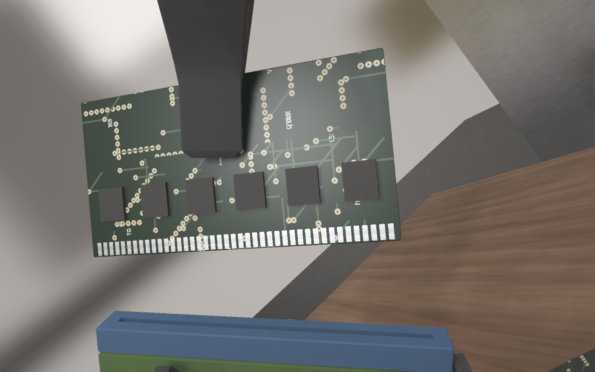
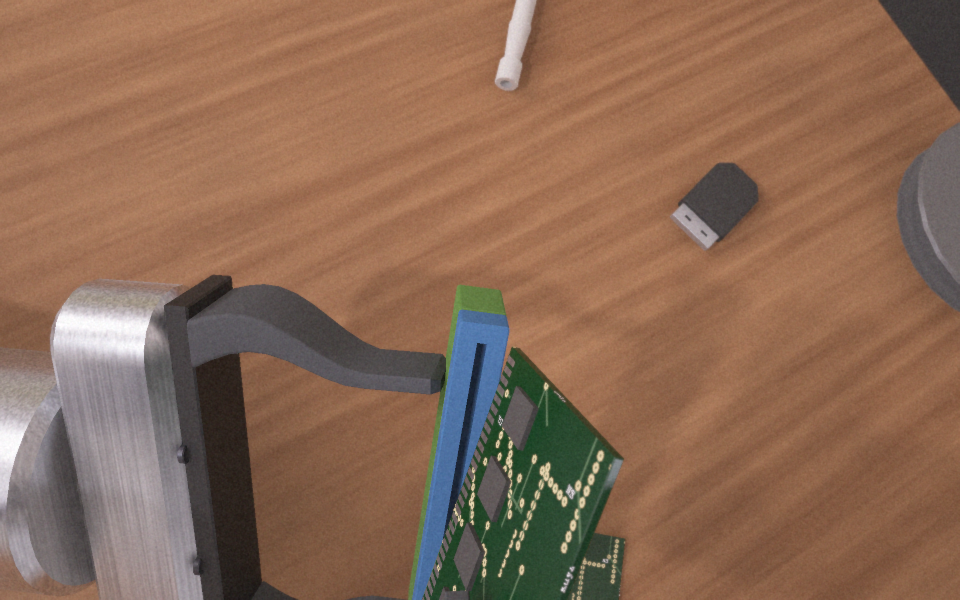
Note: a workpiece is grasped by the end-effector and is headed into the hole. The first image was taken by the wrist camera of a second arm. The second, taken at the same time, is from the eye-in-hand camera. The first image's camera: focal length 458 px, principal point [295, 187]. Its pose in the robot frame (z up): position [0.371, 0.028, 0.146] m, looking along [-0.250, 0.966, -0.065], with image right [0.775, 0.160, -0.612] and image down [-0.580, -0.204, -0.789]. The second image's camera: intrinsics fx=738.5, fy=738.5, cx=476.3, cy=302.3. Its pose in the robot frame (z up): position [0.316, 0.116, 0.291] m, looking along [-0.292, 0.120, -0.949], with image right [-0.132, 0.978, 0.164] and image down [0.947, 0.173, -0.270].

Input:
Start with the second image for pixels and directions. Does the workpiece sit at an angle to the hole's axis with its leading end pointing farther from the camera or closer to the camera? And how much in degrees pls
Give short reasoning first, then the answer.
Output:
Leading end at [445, 542]
10 mm back along its center line: [457, 573]
If it were straight, that would be at [445, 577]
The difference has a component of 3.2 px closer to the camera
At about 4.16 px/mm, that's 3.2 / 4.16 = 0.8 mm
Its rear end leans asin(0.8 / 10) = 5° that way, so its leading end points farther from the camera
So: Farther, 5 deg
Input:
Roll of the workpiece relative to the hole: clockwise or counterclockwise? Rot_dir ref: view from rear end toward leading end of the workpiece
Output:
Clockwise
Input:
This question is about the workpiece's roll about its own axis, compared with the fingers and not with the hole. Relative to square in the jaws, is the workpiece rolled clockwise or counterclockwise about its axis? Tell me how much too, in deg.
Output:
Clockwise, 21 deg
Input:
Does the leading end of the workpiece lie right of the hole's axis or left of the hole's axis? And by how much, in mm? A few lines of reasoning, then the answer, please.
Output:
Leading end at [445, 542], hole at [452, 508]
Gap along the axis ≈ 23.4 mm
Pushed straight in, it lands at [444, 474]
Its miss has a component of 7.3 px left
Scale that way ≈ 4.28 px/mm
Offset = 7.3 / 4.28 = 1.7 mm
So: Left, 1.7 mm
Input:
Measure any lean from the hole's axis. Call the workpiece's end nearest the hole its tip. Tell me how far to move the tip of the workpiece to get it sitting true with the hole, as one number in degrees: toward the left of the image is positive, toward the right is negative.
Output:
-13°
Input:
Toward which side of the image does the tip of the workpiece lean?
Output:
Left
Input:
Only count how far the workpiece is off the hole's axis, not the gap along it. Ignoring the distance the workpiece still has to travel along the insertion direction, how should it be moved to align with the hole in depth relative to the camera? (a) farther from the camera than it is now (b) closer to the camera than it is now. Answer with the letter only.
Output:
a
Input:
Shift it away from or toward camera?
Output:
Away
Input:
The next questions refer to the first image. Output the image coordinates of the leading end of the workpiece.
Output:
[231, 249]
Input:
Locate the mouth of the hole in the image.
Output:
[270, 327]
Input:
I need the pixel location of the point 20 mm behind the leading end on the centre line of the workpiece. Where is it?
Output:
[224, 172]
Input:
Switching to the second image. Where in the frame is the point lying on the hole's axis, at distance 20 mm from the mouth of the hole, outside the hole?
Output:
[454, 568]
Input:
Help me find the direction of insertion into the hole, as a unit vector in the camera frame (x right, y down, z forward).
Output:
[-0.05, -0.37, 0.93]
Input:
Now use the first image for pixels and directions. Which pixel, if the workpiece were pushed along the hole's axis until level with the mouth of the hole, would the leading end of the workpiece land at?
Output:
[234, 331]
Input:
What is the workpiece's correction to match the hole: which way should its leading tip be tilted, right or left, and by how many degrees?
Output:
Left, 4 degrees
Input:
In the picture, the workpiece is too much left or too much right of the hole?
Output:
Too much left
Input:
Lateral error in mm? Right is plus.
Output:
-9.8 mm
